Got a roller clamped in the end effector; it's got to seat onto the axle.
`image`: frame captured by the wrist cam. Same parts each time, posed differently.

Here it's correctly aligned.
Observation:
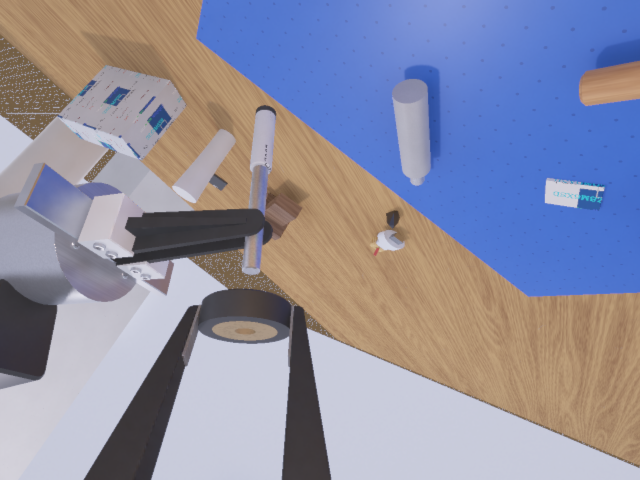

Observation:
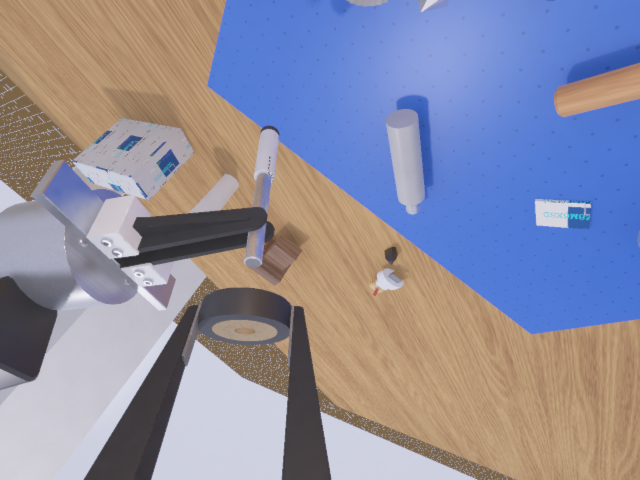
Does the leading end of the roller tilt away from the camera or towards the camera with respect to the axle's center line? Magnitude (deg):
8 degrees towards

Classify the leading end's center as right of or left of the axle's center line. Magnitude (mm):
0 mm

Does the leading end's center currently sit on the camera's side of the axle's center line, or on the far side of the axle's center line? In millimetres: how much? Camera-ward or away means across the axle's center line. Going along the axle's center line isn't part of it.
1 mm to the far side

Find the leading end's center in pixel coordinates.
x=247, y=305

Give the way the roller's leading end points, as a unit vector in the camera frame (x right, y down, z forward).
[0.00, -0.86, 0.51]

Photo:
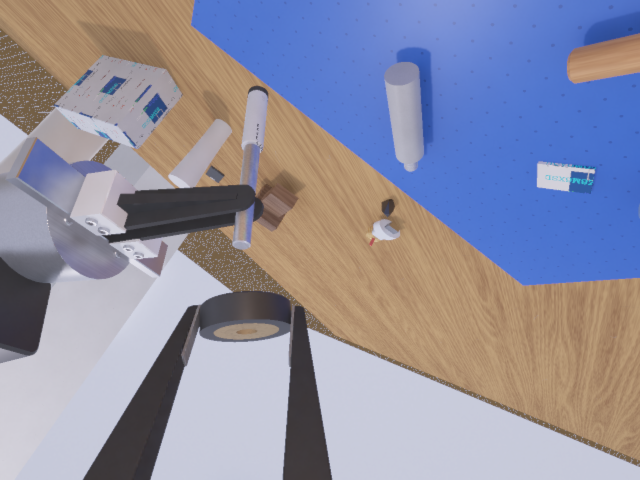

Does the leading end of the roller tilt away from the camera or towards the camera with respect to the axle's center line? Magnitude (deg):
3 degrees towards

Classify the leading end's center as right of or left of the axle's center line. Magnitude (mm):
5 mm right

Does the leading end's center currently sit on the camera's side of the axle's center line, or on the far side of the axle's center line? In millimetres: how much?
3 mm to the far side

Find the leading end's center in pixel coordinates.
x=246, y=304

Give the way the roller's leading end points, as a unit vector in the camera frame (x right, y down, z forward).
[-0.10, -0.90, 0.42]

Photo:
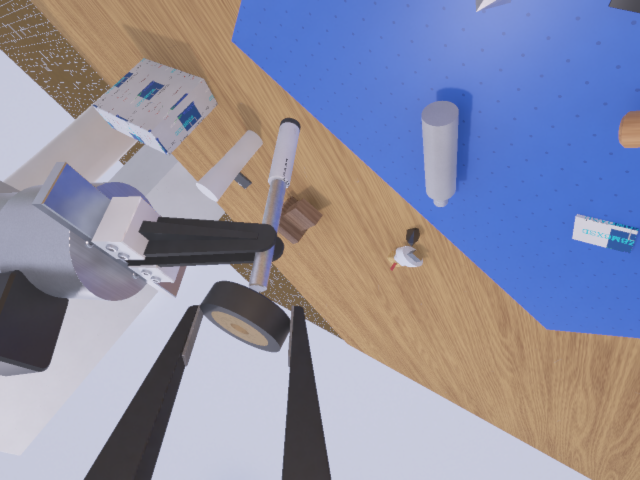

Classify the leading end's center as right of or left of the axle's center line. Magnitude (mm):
0 mm

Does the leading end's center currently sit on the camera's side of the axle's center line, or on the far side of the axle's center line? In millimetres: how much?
1 mm to the camera's side

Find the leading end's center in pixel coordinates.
x=253, y=305

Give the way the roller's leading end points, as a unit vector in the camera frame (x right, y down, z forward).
[0.41, -0.77, 0.49]

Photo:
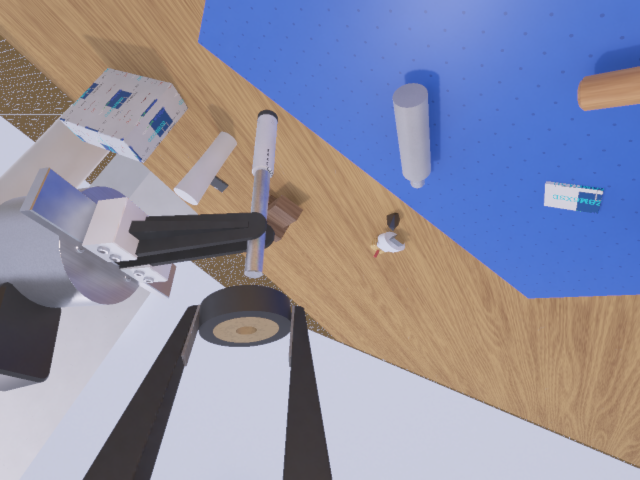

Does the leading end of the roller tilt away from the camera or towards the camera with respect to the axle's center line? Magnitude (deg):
6 degrees away

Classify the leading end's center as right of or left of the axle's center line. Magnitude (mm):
2 mm left

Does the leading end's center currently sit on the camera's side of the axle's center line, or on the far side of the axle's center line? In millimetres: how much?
2 mm to the camera's side

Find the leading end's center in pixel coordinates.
x=246, y=305

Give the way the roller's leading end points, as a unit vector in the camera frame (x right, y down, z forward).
[-0.12, -0.83, 0.55]

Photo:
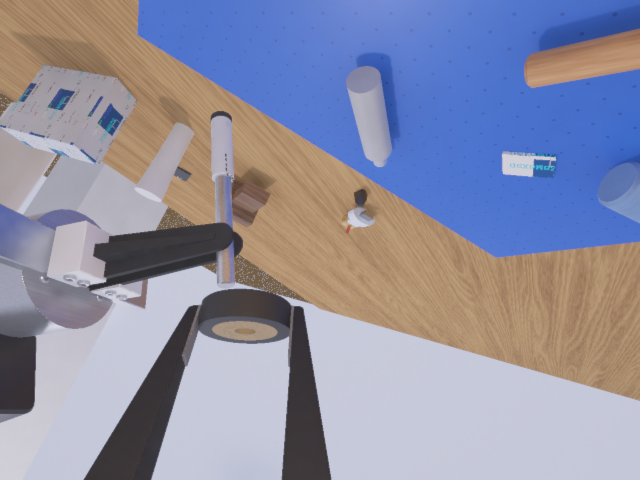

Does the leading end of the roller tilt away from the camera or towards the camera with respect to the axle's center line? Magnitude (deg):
3 degrees away

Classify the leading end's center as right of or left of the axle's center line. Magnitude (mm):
9 mm right

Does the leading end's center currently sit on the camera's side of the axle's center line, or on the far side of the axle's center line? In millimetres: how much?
10 mm to the camera's side

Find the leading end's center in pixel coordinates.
x=247, y=305

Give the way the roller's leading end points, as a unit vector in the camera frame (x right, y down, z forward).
[0.00, -0.87, 0.49]

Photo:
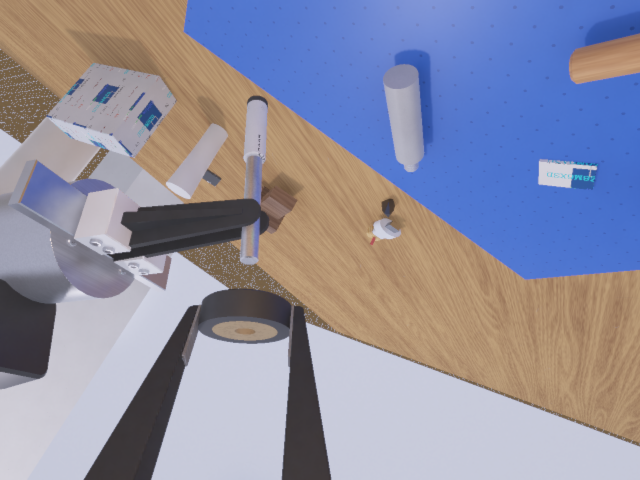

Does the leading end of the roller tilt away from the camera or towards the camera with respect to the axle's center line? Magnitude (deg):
0 degrees

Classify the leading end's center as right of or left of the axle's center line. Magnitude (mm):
0 mm

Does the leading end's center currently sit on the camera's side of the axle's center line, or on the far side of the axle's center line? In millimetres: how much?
2 mm to the far side

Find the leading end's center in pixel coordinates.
x=247, y=305

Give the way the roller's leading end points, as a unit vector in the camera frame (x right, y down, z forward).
[0.00, -0.87, 0.49]

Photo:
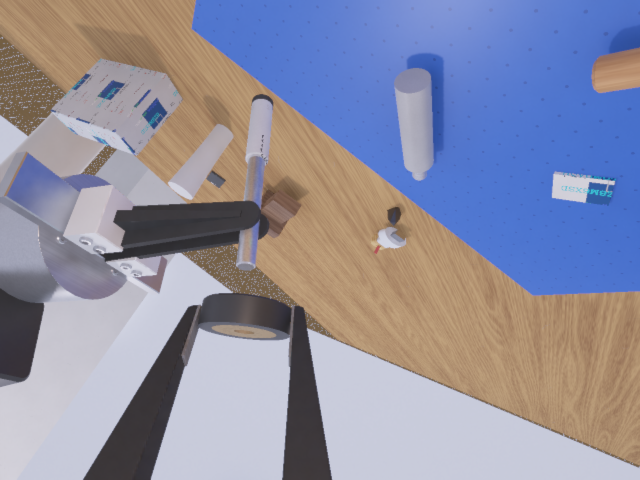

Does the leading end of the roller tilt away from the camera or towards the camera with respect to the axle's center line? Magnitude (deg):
7 degrees towards

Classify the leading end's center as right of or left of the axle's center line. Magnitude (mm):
3 mm right

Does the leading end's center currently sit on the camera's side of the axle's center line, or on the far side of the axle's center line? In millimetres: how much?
9 mm to the far side

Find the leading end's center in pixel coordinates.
x=248, y=304

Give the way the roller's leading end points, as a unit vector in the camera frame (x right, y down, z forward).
[0.08, -0.92, 0.38]
